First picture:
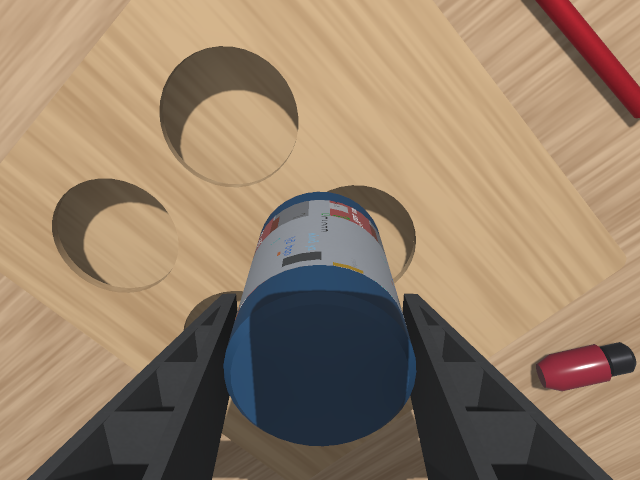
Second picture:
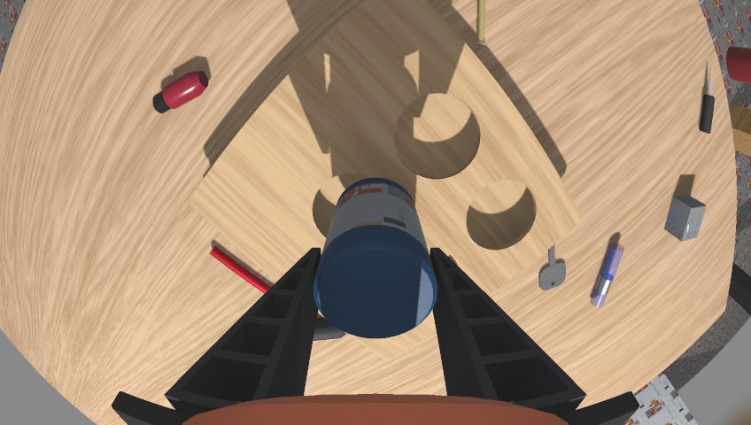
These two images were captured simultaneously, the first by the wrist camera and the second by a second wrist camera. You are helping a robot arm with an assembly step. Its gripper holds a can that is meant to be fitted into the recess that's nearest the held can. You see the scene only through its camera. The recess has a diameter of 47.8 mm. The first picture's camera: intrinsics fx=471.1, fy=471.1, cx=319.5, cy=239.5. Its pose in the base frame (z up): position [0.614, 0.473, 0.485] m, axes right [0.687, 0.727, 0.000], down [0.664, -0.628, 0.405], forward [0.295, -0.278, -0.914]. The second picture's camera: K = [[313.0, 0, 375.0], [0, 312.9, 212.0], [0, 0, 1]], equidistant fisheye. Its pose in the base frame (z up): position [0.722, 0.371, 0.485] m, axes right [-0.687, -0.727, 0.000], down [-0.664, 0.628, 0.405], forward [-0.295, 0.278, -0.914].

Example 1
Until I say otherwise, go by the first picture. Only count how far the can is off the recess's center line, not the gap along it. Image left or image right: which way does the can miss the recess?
Image left
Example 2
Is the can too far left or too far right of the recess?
left
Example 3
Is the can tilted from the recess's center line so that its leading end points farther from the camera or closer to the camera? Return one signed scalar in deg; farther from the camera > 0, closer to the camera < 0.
0
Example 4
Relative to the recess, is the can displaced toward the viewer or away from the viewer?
Toward the viewer
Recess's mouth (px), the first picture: (353, 244)
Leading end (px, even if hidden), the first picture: (319, 247)
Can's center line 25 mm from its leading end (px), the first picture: (319, 279)
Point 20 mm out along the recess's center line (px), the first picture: (357, 268)
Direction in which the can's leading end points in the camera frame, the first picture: [0.00, -0.41, 0.91]
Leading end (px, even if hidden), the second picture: (375, 214)
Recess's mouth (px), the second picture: (352, 212)
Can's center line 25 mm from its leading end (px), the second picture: (375, 235)
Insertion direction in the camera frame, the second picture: [0.00, -0.41, 0.91]
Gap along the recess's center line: 3 mm
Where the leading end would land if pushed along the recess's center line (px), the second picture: (375, 212)
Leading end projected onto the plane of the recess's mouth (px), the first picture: (319, 244)
